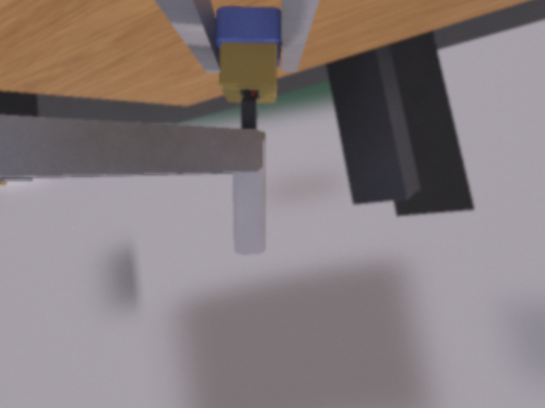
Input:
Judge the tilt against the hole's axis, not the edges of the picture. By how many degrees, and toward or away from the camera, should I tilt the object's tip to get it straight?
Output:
20 degrees, away from the camera.

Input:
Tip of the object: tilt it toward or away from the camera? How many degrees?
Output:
Away, 20°

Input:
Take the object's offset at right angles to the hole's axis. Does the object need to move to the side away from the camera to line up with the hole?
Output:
Yes

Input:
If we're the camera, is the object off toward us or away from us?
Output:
toward us
